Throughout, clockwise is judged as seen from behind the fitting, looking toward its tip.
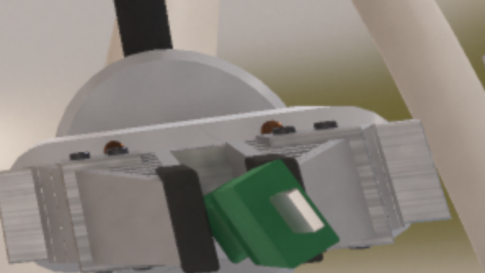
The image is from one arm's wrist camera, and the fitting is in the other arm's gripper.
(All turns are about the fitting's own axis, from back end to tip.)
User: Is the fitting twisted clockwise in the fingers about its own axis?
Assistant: yes
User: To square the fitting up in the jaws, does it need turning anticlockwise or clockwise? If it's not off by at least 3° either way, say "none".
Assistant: anticlockwise
